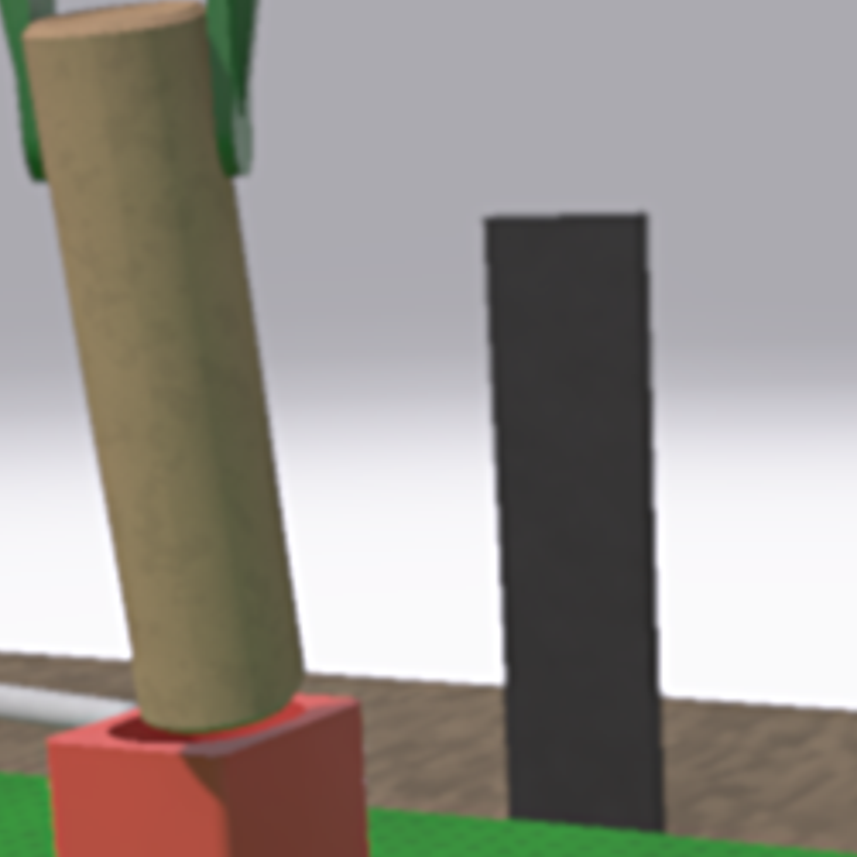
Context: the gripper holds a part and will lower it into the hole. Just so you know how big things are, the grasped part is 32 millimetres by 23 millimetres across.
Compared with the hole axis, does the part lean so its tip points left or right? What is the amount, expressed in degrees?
5° right
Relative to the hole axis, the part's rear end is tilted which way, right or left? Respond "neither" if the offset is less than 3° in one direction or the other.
Left
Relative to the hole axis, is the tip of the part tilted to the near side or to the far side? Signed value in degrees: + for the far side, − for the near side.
7
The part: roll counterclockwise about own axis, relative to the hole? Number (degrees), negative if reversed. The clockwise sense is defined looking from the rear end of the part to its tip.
23
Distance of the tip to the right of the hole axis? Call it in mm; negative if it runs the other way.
2.9
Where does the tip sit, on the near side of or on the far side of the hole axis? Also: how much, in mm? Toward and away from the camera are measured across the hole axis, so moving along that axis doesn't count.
Unclear from this view: probably between 28.0 mm to the near side and 17.0 mm to the near side. A closer look or another angle would help.
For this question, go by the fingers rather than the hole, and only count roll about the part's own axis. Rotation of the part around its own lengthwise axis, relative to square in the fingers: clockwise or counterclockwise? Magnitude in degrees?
1° counterclockwise
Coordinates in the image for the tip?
[226, 696]
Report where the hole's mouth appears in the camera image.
[208, 719]
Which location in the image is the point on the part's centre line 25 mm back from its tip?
[200, 533]
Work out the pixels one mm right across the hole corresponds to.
6.5
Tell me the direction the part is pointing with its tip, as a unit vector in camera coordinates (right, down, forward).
[0.10, 0.93, 0.35]
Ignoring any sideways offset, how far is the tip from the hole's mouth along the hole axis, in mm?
7.8 mm
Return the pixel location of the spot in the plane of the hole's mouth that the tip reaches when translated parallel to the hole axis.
[229, 748]
